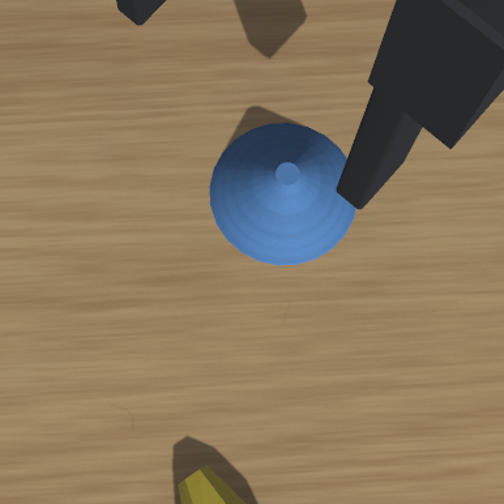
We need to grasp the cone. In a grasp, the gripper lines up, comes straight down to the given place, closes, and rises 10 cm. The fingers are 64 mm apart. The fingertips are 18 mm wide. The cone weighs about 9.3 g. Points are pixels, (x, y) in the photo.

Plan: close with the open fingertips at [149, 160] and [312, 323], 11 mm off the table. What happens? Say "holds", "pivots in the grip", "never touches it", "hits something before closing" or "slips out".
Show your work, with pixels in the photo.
Way in: clear.
Between the pads: nothing. They close 4 mm to the side of it.
Answer: never touches it
